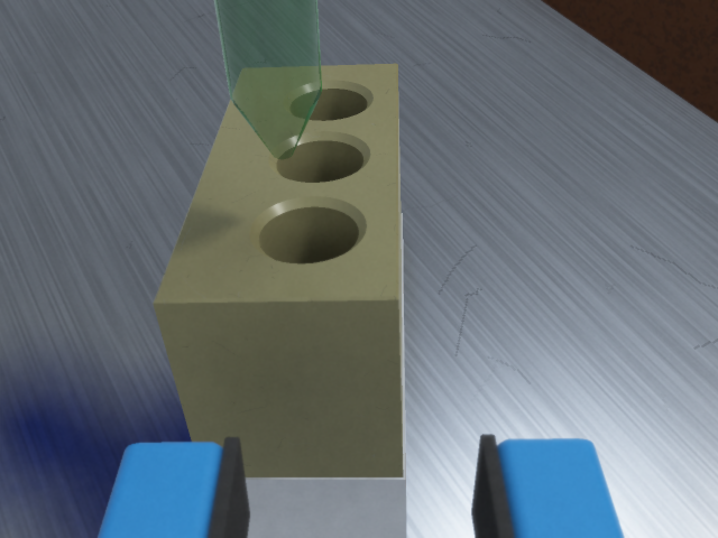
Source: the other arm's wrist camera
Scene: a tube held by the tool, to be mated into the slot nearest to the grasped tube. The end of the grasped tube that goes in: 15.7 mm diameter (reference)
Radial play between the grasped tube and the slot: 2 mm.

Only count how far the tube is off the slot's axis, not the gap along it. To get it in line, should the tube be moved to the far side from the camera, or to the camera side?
To the camera side, 2.0 mm.

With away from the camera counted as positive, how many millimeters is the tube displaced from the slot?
2.0 mm

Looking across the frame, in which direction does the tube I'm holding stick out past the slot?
To the left.

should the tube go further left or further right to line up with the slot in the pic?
further right

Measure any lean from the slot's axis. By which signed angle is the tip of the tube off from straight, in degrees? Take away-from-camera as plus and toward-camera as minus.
+12°

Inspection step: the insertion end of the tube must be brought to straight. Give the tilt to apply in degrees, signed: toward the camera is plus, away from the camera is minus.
12°

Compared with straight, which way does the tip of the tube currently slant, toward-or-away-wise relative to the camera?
Away from the camera
